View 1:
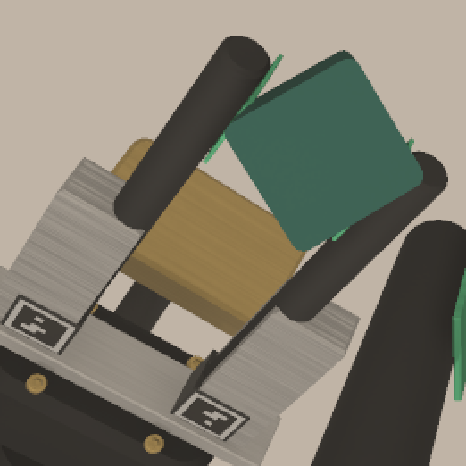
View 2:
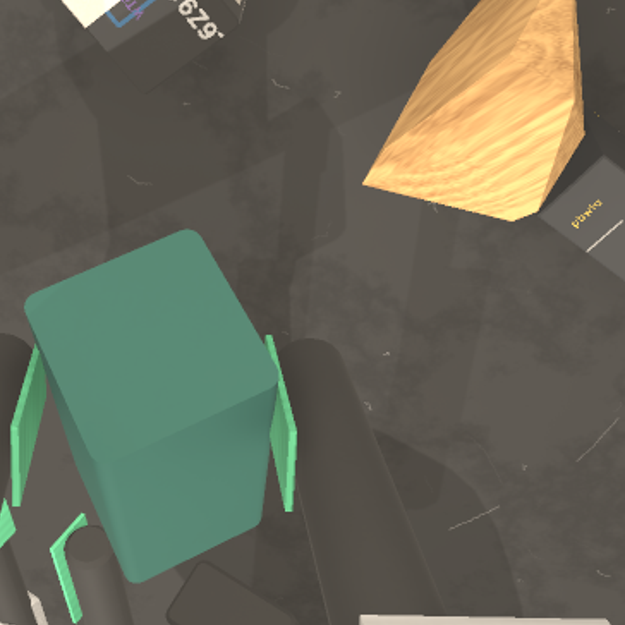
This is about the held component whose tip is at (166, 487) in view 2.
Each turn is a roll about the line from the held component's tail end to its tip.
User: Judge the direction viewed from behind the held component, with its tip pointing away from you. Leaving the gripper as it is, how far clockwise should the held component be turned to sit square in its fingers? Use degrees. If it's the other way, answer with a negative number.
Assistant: +26
